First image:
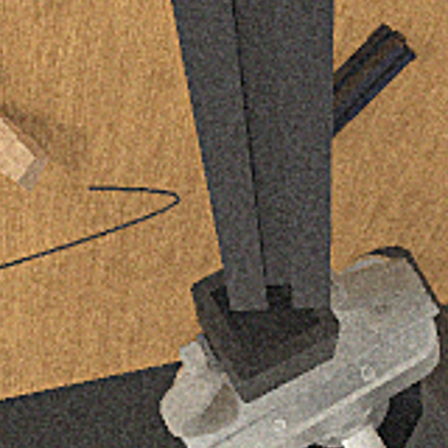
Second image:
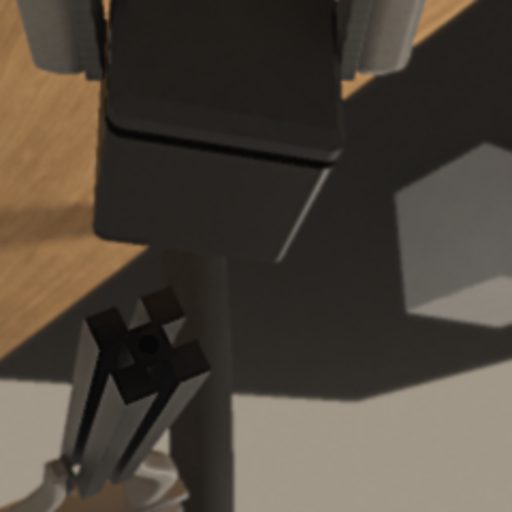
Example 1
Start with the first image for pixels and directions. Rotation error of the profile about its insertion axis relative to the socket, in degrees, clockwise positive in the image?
+28
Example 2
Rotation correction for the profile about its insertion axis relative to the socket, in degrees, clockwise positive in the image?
-28
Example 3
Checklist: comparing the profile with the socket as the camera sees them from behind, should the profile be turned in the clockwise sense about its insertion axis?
No
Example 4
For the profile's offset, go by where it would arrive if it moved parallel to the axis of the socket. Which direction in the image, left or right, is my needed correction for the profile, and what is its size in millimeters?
Left, 3.2 mm
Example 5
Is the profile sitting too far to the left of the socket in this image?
No
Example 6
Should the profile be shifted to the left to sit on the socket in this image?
Yes
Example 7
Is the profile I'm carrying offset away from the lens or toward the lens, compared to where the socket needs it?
It's offset toward the lens.
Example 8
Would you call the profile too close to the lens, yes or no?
Yes
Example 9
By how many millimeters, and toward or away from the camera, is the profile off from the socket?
5.9 mm toward the camera.
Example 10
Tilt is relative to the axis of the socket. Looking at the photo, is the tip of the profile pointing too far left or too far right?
It's pointing too far right.
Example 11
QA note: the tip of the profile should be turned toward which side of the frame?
Left
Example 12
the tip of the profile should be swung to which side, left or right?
left
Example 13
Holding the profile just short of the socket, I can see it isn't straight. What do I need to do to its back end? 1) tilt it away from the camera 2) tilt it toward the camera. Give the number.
2
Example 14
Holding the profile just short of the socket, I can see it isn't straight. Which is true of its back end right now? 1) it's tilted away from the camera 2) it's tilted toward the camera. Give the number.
1
